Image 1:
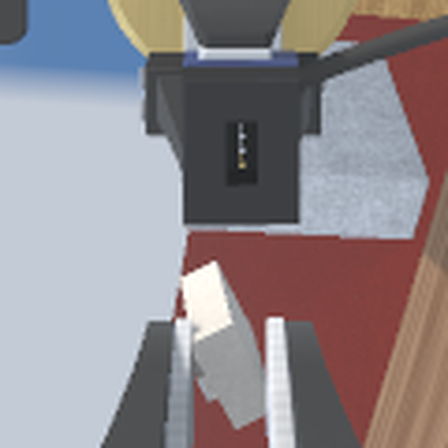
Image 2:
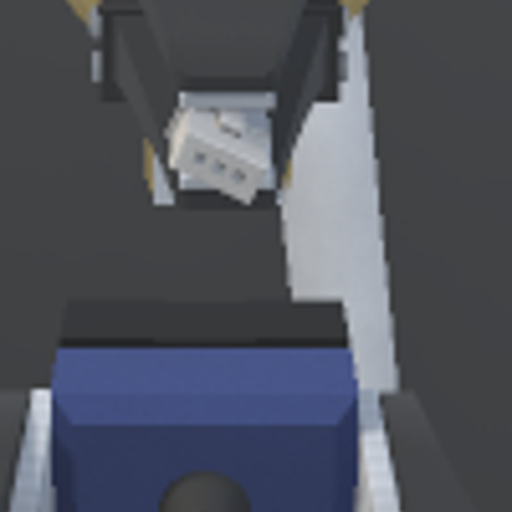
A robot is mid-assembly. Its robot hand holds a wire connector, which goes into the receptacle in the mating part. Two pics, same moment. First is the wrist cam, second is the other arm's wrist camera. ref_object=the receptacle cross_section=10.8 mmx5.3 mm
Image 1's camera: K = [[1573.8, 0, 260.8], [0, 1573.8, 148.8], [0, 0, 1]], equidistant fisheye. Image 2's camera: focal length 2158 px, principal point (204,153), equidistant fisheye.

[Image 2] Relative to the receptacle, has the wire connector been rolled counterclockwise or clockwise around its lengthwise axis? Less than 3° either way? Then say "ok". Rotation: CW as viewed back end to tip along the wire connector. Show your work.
Across its tip, its midline runs from (178,148) to (259,186)
Matched to the receptacle, that would run from (173,167) to (263,167)
So it's rolled about 26° counterclockwise
Answer: Counterclockwise
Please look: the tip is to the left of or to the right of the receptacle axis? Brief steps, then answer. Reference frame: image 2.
Tip at (218,167), receptacle at (204,398)
Gap along the axis ≈ 61.1 mm
Pushed straight in, it lands at (222,359)
Its miss has a component of 18.6 px right
Scale that way ≈ 11.09 px/mm
Offset = 18.6 / 11.09 = 1.7 mm
Answer: Right
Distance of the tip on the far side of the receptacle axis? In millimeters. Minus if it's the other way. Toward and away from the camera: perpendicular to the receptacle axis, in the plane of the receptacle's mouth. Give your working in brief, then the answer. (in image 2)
Image 2: tip at (218,167), receptacle at (204,398)
Image 1: tip at (216,303), receptacle at (241,153)
Let g be the gap along the axis, d the offset away from image 2's camera, and s the offset to the right in image 2
s ≈ 1.7 mm
In image 2 it looks 26.9 mm out along the axis: 0.38 g - 0.92 d + 0.01 s = 26.9
In image 1 it looks -3.8 mm across the axis (right is positive): 1.0 d - 0.04 s = -3.8
Solving: g = 61.7 mm, d = -3.7 mm
Answer: -3.7
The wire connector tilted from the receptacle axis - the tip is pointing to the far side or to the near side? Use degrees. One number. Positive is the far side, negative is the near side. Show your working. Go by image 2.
Tip at (218,167)
20 mm back along its center line: (218,137)
If it were straight, that would be at (217,122)
The difference has a component of 14.8 px to the far side
At about 7.66 px/mm, that's 14.8 / 7.66 = 1.9 mm
Its back end leans asin(1.9 / 20) = 5° that way, so its tip points to the near side
Answer: -5
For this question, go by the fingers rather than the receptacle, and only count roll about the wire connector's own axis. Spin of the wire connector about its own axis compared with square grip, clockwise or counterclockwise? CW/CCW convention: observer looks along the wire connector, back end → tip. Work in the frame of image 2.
Counterclockwise
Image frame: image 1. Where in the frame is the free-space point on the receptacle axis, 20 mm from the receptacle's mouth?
(242,191)
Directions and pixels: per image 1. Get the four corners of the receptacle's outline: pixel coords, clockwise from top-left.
(225,121), (257,121), (257,185), (225,185)
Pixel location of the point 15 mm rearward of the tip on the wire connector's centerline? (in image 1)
(227,351)
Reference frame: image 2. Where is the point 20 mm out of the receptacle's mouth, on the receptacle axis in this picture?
(204,321)
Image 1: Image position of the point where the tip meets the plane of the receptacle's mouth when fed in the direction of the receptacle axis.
(218,163)
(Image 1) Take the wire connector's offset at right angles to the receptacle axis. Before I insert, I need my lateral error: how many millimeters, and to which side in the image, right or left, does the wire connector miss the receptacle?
3.8 mm, left
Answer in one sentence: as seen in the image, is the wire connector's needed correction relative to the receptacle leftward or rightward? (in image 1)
Its needed correction is rightward.
